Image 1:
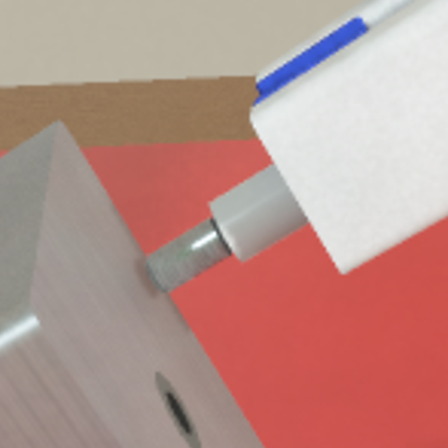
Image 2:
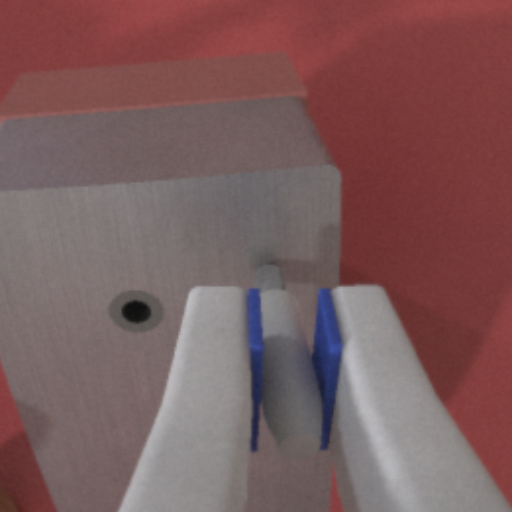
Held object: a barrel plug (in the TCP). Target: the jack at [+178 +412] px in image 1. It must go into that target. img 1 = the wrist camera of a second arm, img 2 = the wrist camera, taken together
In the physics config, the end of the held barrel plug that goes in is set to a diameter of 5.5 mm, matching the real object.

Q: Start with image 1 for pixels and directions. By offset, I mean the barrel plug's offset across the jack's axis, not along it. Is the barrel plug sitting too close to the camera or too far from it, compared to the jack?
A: Too far
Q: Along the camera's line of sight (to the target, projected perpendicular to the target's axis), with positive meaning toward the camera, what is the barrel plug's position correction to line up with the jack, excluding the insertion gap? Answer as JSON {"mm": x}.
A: {"mm": 21.6}
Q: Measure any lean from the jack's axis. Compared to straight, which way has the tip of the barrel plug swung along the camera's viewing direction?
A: Away from the camera
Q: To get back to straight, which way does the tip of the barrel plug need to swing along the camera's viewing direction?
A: Toward the camera
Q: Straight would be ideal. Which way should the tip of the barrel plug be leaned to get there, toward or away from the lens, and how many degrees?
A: Toward the lens, 2°
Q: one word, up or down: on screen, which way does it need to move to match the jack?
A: down
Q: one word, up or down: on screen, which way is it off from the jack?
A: up
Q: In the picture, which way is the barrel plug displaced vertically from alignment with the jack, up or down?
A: Up
